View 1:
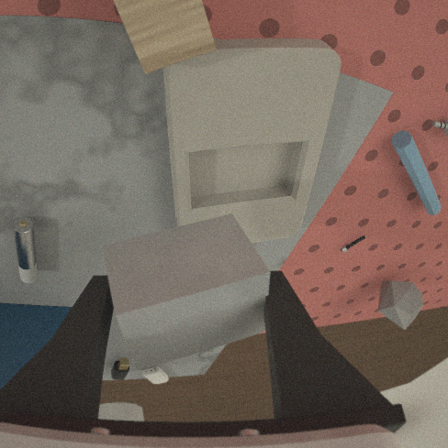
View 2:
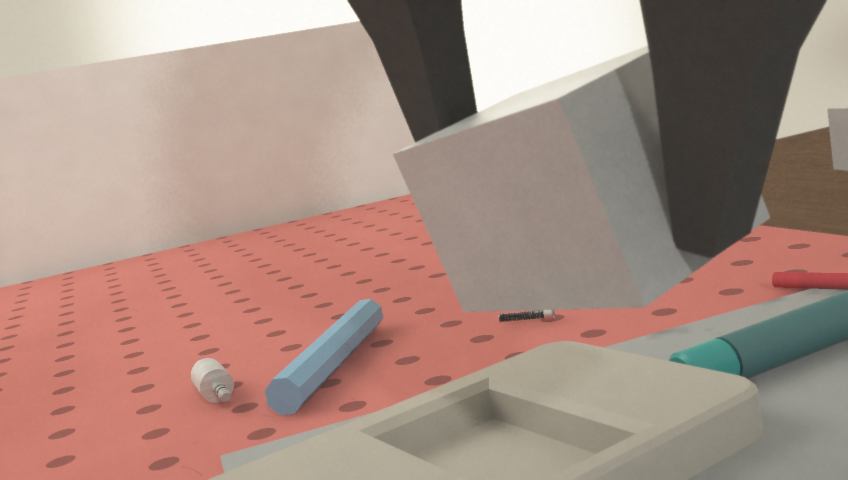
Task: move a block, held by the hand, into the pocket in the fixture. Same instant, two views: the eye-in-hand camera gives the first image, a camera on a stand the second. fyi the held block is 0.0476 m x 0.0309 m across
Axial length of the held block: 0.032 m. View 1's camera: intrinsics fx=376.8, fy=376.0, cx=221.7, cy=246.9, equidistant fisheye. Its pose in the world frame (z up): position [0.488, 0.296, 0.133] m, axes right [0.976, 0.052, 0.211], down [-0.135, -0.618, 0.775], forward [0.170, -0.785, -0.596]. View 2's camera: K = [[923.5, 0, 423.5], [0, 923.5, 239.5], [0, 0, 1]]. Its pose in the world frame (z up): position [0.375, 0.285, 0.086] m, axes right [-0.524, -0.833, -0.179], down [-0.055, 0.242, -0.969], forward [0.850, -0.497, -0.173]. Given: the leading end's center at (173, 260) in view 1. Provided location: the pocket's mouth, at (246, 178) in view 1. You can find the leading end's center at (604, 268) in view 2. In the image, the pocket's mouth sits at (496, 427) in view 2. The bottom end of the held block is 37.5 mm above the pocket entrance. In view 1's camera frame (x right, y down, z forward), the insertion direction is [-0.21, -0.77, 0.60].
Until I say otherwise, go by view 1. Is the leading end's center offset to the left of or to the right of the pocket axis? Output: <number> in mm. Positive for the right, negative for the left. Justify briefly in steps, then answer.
Leading end at (173, 260), pocket at (246, 178)
Gap along the axis ≈ 37.5 mm
Pushed straight in, it lands at (162, 193)
Its miss has a component of 85.0 px to the left
Scale that way ≈ 2.25 px/mm
Offset = 85.0 / 2.25 = 37.8 mm
Answer: -37.8
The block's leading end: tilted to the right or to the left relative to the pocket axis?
Left
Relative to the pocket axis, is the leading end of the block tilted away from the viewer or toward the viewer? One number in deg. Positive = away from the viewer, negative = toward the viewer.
10
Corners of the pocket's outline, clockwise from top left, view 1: (189, 155), (304, 144), (292, 198), (192, 211)
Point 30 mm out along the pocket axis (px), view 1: (265, 228)
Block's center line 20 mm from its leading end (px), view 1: (188, 298)
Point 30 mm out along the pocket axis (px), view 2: (472, 292)
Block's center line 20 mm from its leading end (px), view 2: (560, 163)
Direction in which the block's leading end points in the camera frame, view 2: [0.41, 0.90, 0.15]
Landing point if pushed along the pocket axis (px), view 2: (634, 469)
